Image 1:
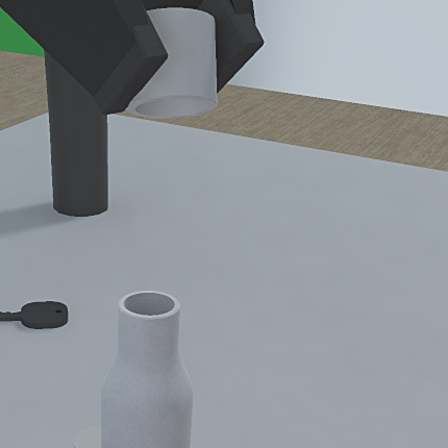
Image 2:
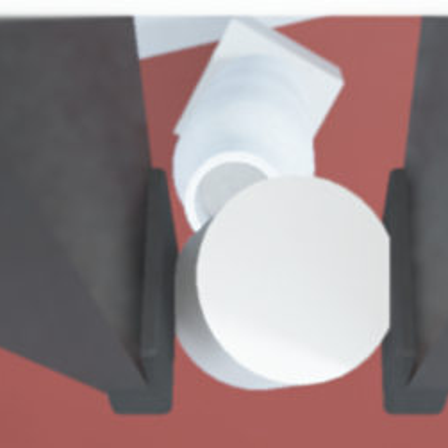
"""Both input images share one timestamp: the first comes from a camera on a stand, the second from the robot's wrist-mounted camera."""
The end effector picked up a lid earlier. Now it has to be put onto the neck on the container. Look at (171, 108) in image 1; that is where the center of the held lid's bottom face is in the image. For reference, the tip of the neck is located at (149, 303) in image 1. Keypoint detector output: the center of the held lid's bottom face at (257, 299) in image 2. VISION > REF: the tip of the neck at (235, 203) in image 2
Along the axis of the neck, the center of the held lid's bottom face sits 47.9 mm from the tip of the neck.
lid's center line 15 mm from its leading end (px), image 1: (169, 40)
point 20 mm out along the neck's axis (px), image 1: (151, 228)
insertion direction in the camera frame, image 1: [-0.02, 0.85, 0.52]
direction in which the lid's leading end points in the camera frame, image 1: [0.03, 1.00, 0.06]
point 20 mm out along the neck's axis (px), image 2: (228, 235)
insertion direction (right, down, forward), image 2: [0.02, -0.38, 0.92]
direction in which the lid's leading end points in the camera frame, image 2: [-0.25, 0.02, 0.97]
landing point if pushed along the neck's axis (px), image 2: (267, 206)
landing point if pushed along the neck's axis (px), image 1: (164, 299)
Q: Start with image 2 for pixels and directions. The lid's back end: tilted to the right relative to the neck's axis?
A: yes
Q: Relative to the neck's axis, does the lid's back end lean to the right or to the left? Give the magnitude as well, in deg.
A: right, 15 degrees
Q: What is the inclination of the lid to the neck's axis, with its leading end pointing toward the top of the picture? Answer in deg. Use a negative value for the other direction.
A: -23
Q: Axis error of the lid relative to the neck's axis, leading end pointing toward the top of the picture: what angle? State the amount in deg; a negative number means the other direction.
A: -23
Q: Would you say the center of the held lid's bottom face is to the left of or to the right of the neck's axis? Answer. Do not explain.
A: right
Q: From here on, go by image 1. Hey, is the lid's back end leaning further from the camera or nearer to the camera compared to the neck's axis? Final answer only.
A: further
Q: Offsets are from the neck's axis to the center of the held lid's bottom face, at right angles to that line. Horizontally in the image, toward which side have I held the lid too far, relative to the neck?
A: The right.
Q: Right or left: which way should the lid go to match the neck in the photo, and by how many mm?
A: Left, 3.9 mm
